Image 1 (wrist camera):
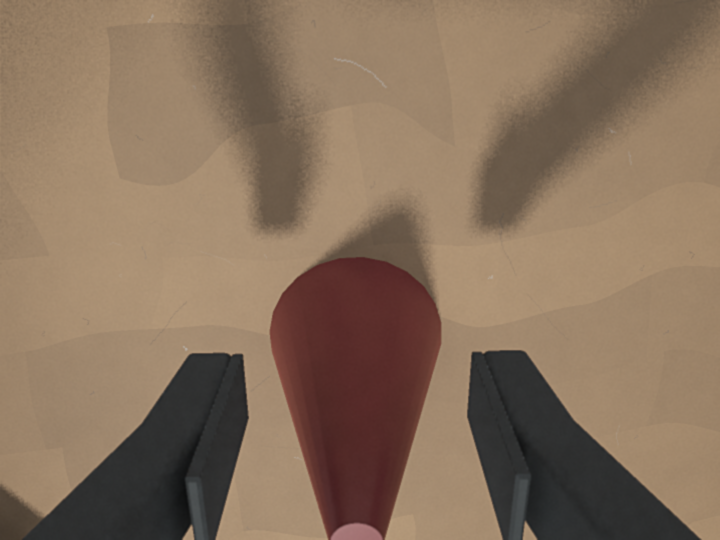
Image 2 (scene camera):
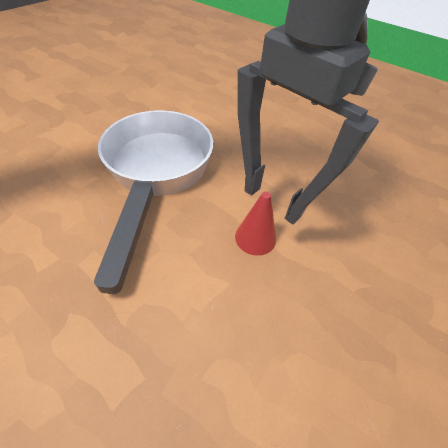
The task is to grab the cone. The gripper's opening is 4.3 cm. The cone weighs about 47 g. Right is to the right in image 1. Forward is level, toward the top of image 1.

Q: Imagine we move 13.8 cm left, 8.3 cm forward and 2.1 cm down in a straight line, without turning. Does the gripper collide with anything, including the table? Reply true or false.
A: false
